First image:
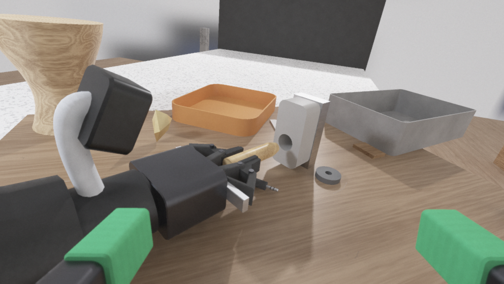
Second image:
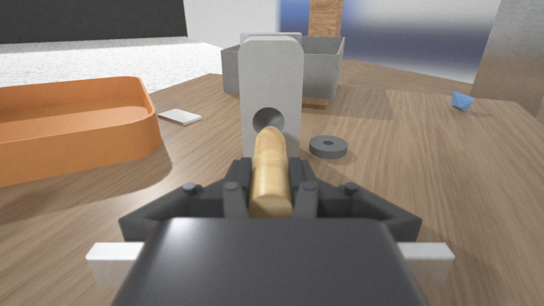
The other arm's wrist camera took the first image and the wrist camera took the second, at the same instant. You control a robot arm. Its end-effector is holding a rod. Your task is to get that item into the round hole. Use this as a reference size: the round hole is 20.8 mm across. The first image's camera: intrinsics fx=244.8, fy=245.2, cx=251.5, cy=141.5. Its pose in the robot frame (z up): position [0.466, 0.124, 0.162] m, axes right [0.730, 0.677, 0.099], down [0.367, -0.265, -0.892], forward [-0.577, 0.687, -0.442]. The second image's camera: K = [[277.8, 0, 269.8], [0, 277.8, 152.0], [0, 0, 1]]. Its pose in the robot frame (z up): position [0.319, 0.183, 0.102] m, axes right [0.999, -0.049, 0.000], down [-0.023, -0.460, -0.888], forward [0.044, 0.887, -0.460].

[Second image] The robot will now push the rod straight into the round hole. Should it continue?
Yes. It's lined up and straight, so guide it straight in.
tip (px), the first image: (275, 147)
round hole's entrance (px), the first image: (285, 142)
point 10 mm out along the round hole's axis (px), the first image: (279, 144)
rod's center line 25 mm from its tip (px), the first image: (260, 153)
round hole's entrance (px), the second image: (268, 122)
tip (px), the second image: (270, 134)
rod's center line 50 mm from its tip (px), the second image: (270, 182)
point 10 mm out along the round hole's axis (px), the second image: (268, 128)
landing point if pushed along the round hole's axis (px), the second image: (270, 122)
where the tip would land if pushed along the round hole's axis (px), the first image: (285, 143)
